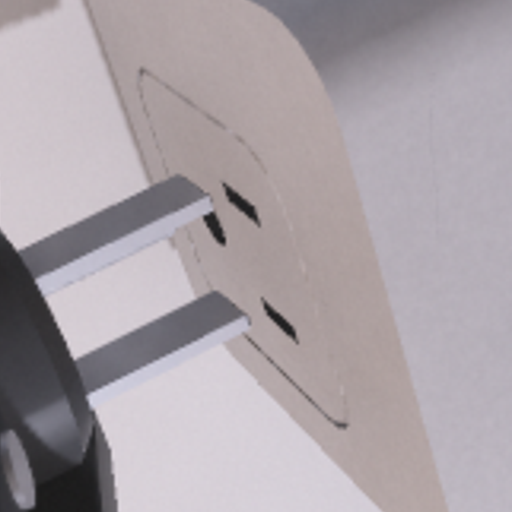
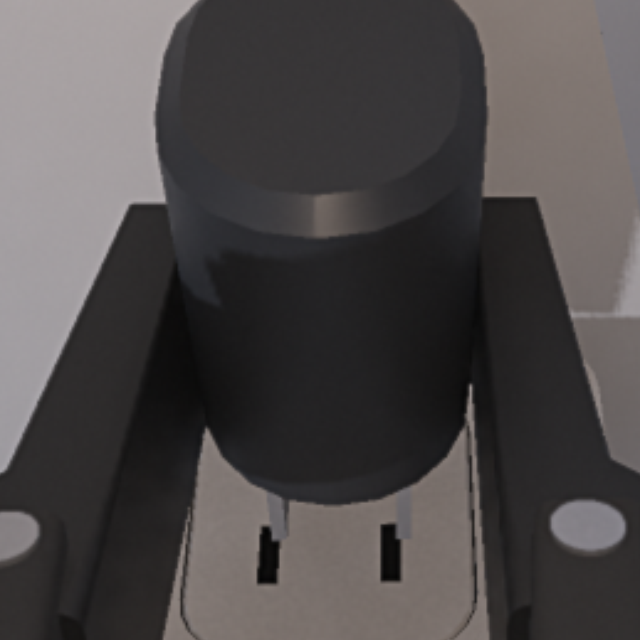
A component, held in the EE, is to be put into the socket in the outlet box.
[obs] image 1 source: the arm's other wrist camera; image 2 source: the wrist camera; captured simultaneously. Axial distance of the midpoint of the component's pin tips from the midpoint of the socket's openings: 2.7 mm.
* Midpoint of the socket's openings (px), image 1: (237, 242)
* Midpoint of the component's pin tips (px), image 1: (193, 231)
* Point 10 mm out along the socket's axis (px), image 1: (140, 289)
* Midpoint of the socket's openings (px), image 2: (331, 511)
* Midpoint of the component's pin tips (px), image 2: (343, 471)
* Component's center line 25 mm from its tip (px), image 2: (336, 329)
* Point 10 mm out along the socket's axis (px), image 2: (326, 457)
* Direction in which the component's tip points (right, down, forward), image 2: [-0.02, 0.65, 0.76]
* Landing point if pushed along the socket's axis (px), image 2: (344, 486)
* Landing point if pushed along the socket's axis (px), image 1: (218, 218)
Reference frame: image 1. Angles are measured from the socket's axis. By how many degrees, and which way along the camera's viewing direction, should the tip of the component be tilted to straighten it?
3° toward the camera
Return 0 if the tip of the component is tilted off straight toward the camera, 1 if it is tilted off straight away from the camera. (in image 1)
1
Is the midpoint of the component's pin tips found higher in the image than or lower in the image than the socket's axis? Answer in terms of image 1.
Higher
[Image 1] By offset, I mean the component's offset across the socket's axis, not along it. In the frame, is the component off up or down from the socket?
up
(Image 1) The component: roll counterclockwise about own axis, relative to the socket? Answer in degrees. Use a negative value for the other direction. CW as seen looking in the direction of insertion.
0
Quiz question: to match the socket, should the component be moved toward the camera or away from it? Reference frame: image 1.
Toward it
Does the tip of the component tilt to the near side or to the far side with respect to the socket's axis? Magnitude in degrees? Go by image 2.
3° to the far side
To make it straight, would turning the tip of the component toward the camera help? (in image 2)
Yes
